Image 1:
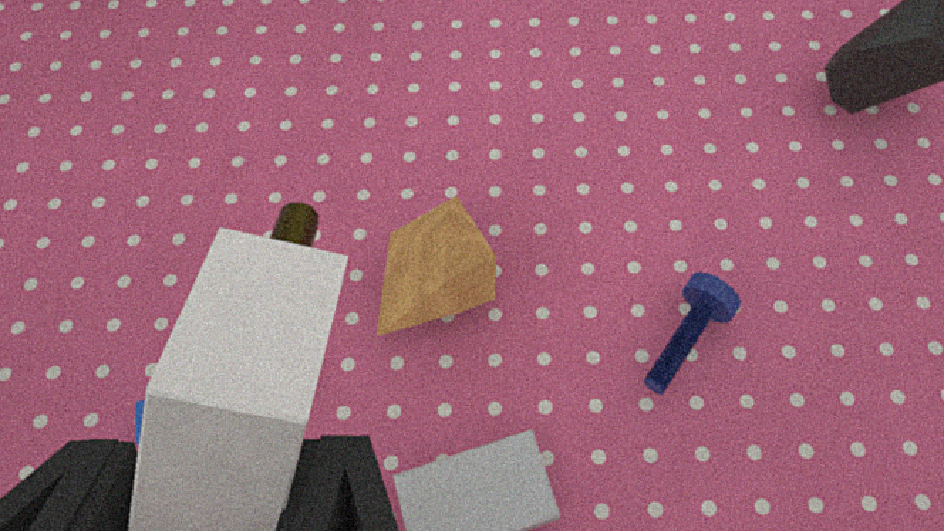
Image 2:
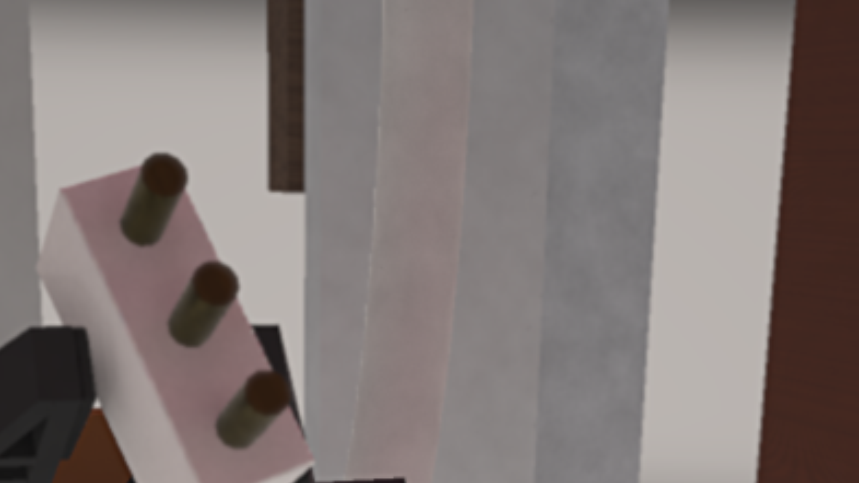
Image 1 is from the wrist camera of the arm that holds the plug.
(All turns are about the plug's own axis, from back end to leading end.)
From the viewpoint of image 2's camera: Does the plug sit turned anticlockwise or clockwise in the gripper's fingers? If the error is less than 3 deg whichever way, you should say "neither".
Anticlockwise
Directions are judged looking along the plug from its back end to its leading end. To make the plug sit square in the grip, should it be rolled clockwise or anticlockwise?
Anticlockwise
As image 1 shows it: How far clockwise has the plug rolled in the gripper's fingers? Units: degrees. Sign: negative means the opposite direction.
+18
